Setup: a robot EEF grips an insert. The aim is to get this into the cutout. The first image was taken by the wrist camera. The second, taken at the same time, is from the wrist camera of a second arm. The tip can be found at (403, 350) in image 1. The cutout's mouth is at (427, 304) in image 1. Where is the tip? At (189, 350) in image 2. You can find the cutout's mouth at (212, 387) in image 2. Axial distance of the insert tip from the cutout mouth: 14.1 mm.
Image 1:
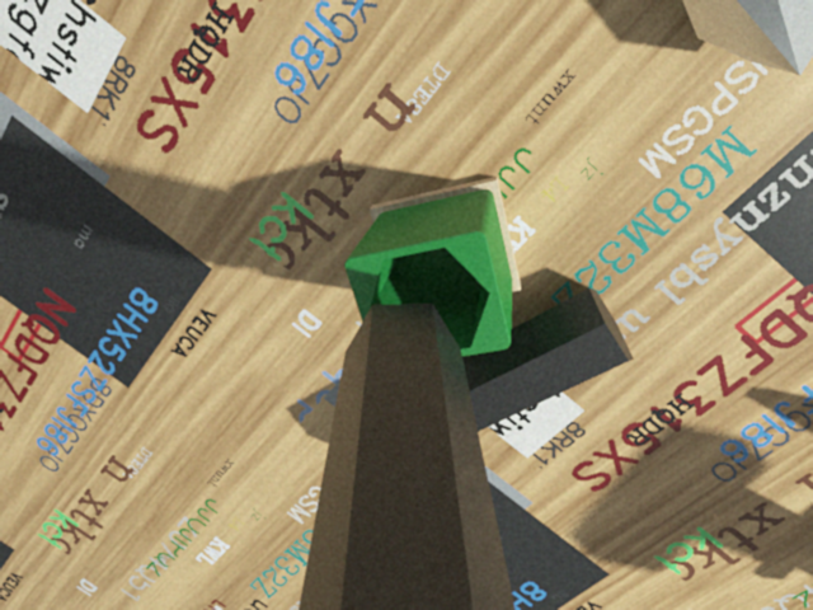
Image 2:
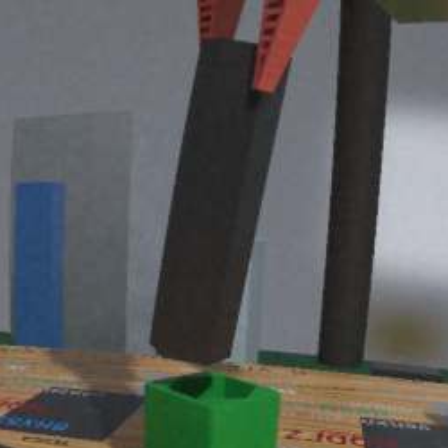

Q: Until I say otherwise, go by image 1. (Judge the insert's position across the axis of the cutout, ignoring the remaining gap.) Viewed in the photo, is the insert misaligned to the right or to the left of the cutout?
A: Left
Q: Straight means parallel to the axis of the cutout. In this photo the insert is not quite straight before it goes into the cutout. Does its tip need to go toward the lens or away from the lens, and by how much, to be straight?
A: Toward the lens, 6°
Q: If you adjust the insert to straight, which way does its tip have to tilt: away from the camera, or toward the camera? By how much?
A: Toward the camera, 6 degrees
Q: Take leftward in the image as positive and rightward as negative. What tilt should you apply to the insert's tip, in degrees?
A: -9°
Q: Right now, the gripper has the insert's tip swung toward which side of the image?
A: Left
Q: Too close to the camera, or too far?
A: Too far.
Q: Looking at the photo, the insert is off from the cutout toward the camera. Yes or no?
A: No
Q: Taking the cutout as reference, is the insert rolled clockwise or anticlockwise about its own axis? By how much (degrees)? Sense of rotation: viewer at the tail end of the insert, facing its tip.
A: 15° clockwise
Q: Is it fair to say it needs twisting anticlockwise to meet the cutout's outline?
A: Yes
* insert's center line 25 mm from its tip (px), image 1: (403, 396)
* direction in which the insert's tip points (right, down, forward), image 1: [-0.02, -0.36, 0.93]
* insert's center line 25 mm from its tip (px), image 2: (200, 287)
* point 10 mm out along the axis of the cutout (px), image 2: (213, 361)
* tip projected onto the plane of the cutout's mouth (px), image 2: (188, 385)
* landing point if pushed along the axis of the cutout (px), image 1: (411, 327)
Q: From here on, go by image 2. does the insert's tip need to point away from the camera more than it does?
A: no
